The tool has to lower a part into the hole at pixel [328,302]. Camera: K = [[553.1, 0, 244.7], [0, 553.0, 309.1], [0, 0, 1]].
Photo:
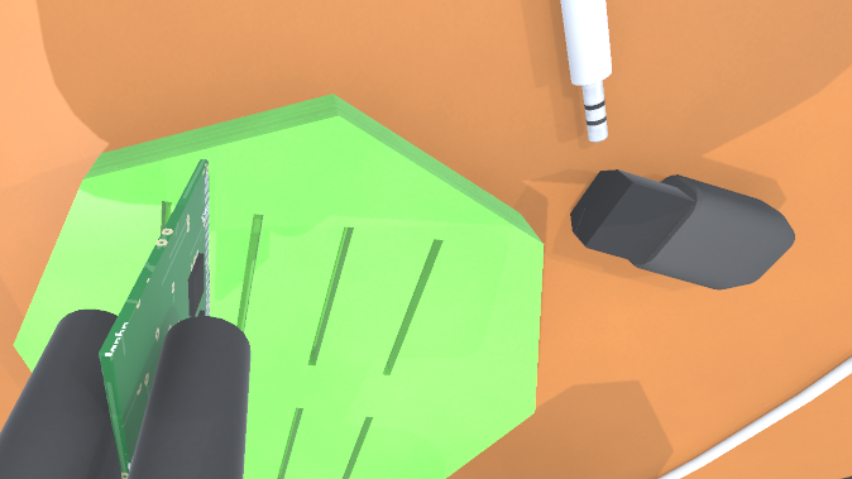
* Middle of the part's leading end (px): (205, 250)
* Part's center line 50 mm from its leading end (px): (132, 440)
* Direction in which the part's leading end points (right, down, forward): [0.15, -0.62, 0.77]
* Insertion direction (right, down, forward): [0.05, -0.60, 0.80]
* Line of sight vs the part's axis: 35.1 degrees
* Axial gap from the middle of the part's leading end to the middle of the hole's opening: 0.0077 m
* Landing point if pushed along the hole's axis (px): (209, 232)
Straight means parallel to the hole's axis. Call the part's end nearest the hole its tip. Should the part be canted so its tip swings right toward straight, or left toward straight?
Left
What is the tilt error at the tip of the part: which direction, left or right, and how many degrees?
Right, 5.9°
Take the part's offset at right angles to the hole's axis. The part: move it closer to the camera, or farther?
Farther
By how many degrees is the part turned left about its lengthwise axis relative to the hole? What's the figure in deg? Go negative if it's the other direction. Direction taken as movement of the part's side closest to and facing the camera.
5.1
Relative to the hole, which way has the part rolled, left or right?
Left
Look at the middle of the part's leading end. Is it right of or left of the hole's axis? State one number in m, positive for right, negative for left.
-0.0278
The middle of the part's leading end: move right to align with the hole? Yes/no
Yes
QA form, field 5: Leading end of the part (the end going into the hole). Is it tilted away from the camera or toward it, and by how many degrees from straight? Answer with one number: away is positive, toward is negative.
-1.9°
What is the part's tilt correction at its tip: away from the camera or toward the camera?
The tip needs 1.9° away from the camera.
